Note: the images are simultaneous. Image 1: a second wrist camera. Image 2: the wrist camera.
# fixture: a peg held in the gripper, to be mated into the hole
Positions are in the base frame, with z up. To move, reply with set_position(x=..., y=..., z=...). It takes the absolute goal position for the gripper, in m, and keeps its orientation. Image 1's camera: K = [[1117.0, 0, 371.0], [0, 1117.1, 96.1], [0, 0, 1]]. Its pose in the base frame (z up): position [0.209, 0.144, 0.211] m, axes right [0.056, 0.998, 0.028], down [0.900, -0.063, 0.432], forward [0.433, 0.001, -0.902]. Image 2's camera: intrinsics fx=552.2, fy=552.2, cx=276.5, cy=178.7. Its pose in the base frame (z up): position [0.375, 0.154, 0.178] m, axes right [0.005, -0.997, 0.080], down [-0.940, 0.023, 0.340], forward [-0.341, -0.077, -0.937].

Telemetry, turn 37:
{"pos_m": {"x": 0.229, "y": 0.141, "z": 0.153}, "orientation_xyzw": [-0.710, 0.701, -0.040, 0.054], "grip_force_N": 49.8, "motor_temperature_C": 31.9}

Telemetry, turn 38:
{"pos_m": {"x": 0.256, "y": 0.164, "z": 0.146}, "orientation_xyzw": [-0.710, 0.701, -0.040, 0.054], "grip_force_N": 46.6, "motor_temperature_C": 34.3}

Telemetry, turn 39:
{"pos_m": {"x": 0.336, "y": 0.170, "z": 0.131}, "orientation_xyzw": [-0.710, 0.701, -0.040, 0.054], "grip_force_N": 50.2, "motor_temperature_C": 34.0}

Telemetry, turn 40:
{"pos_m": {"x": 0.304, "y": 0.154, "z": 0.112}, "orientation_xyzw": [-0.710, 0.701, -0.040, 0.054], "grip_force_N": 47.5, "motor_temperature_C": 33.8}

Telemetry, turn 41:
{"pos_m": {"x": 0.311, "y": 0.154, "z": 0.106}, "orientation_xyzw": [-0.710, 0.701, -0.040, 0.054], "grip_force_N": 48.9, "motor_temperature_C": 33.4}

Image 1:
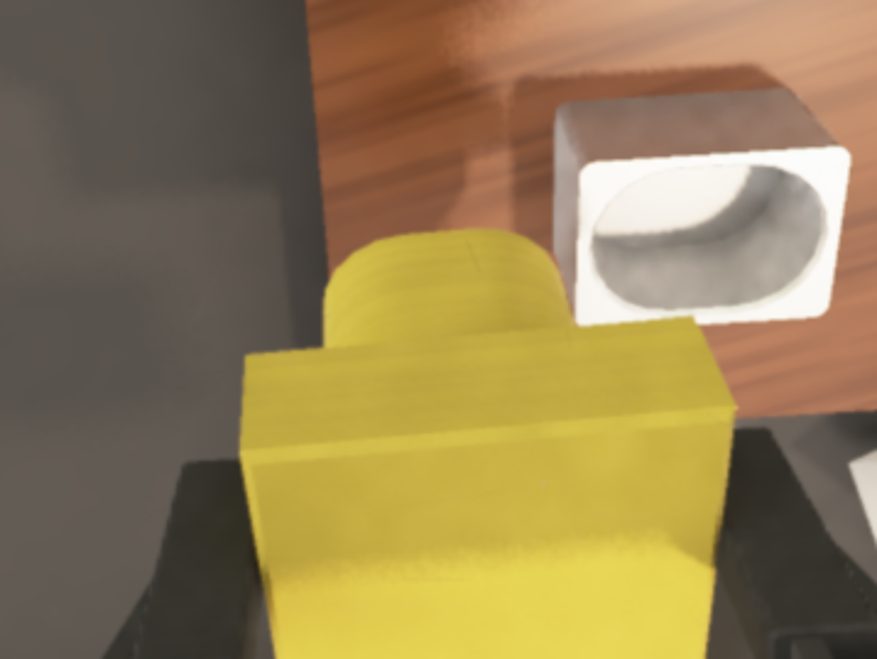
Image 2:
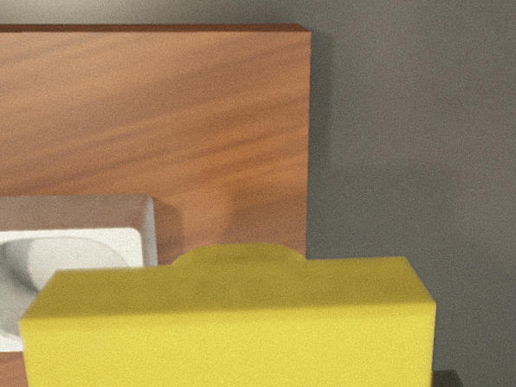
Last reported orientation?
[-0.710, 0.701, -0.040, 0.054]
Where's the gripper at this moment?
{"x": 0.311, "y": 0.154, "z": 0.106}
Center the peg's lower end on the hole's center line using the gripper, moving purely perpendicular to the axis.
set_position(x=0.309, y=0.196, z=0.106)
